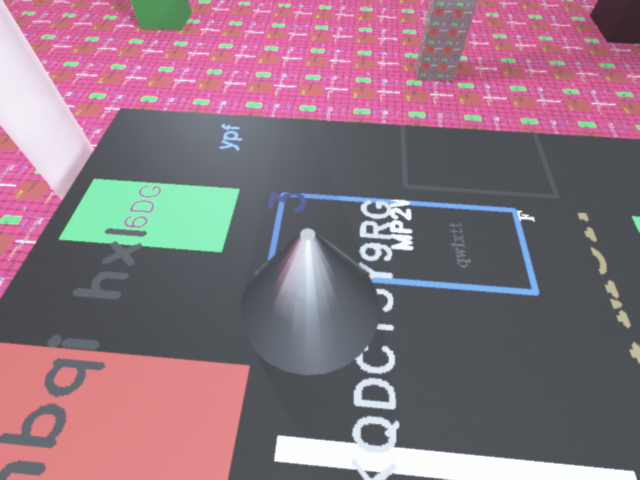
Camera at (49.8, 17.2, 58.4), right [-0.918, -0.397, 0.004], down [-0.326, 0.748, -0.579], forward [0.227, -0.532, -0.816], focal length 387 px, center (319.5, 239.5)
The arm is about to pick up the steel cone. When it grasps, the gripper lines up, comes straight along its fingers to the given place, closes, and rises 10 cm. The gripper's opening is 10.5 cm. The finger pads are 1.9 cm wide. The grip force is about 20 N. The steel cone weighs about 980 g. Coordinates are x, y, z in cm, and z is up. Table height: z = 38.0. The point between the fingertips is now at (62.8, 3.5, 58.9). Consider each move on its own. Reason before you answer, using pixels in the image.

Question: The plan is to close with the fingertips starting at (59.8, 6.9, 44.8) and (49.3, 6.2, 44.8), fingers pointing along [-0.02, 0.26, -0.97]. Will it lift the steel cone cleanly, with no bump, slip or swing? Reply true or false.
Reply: Open fingertips: (215, 177) and (430, 235)
Their height above the table: 6.8 cm
Way in: clear.
Between the pads: nothing. They close 0.9 cm short of it.
Answer: false

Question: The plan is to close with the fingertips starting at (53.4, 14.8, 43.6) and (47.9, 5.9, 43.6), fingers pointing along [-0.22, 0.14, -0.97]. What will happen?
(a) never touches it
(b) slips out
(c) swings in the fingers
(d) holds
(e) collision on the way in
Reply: Open fingertips: (255, 393) and (456, 255)
Their height above the table: 5.6 cm
Way in: clear.
Between the pads: nothing. They close 1.9 cm to the side of it.
Answer: a
